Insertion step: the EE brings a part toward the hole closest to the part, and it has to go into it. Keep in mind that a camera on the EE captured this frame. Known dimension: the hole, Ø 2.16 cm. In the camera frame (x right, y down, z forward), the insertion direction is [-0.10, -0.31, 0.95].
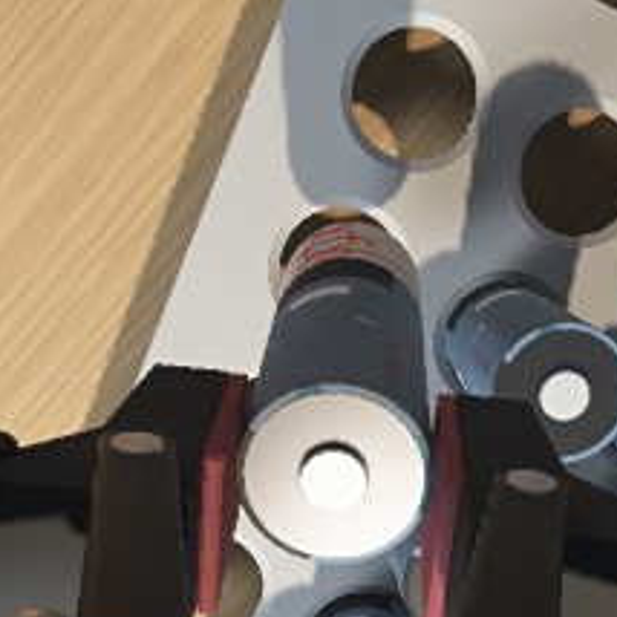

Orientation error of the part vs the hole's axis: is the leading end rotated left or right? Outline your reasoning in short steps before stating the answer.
Leading end at [352, 289]
50 mm back along its center line: [340, 407]
If it were straight, that would be at [385, 343]
The difference has a component of 44.7 px left
At about 8.43 px/mm, that's 44.7 / 8.43 = 5.3 mm
Its rear end leans asin(5.3 / 50) = 6° that way, so its leading end points right
=> right
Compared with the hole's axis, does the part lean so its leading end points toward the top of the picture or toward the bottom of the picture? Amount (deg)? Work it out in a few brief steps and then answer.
Leading end at [352, 289]
50 mm back along its center line: [340, 407]
If it were straight, that would be at [385, 343]
The difference has a component of 64.9 px toward the bottom of the picture
At about 8.36 px/mm, that's 64.9 / 8.36 = 7.8 mm
Its rear end leans asin(7.8 / 50) = 9° that way, so its leading end points toward the top of the picture
=> up, 9 degrees
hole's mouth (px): [341, 271]
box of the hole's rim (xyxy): [279, 207, 402, 332]
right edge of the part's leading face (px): [419, 290]
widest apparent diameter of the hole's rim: 125 px
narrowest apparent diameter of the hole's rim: 122 px
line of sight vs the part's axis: 16 degrees
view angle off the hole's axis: 7 degrees
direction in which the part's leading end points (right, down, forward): [0.00, -0.45, 0.89]
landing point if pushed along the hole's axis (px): [340, 270]
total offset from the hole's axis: 0.1 mm
